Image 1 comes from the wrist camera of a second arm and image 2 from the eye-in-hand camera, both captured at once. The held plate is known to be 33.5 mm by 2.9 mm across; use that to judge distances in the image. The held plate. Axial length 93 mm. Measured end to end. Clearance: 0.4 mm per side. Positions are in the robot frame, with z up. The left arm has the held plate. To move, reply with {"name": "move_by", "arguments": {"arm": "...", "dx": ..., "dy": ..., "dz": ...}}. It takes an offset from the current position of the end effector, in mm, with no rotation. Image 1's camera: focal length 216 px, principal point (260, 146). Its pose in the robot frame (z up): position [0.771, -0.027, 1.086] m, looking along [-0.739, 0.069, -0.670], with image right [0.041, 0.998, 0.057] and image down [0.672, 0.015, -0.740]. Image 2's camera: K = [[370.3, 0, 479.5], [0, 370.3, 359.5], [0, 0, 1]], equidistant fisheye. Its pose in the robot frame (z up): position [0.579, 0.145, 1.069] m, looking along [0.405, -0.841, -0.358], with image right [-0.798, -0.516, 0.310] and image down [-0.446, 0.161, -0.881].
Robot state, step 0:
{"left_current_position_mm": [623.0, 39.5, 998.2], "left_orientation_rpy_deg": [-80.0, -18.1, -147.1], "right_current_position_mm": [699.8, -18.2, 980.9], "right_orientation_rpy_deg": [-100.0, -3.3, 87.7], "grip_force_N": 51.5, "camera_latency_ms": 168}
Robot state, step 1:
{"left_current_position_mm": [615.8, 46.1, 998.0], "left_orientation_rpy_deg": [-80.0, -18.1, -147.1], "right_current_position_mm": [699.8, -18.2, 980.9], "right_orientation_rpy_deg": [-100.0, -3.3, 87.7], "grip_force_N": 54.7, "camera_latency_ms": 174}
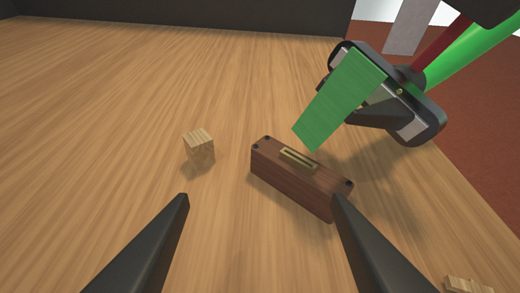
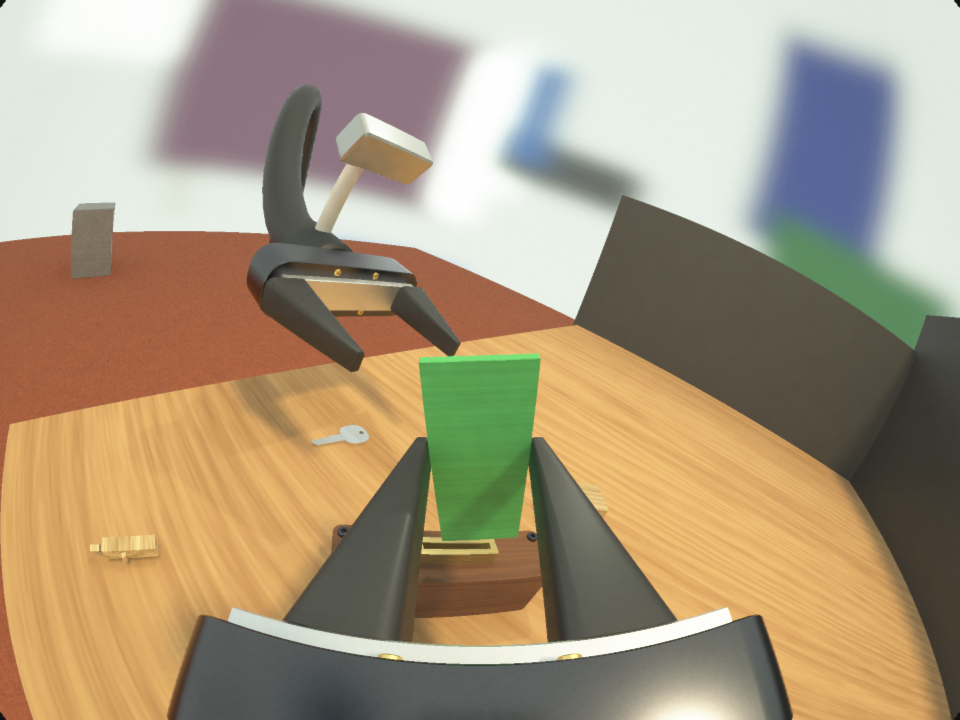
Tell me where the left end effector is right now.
[615.8, 46.1, 998.0]
